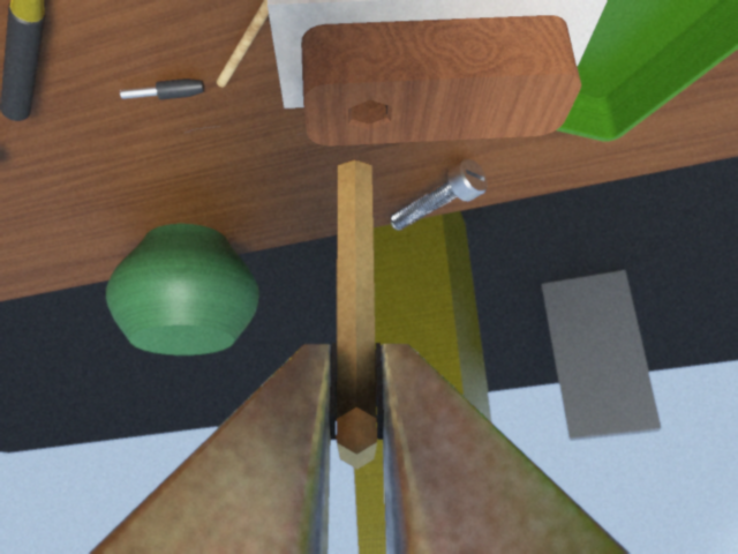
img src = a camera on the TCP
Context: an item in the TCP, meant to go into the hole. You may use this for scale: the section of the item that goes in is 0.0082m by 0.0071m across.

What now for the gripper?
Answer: Swing the item's tail end 3° to the right, pivoting on its tip. Shift the item 4.0 mm to the right and 1.9 mm nearer to the camera. Then guide it straight in.
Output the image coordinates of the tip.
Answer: (354, 168)
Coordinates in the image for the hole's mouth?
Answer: (369, 115)
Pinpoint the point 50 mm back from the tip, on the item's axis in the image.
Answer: (356, 404)
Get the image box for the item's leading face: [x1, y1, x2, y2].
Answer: [340, 160, 369, 176]
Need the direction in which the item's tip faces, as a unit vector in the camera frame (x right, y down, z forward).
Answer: [-0.01, -0.93, 0.38]
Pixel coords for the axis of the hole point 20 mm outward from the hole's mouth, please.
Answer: (376, 196)
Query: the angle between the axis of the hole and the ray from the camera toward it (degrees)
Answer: 54°
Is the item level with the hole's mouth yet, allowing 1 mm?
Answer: No
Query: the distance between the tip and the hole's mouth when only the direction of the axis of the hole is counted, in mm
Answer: 11.9 mm
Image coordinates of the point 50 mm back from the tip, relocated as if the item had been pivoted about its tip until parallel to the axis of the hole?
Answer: (370, 403)
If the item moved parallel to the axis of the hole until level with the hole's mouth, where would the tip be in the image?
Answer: (351, 121)
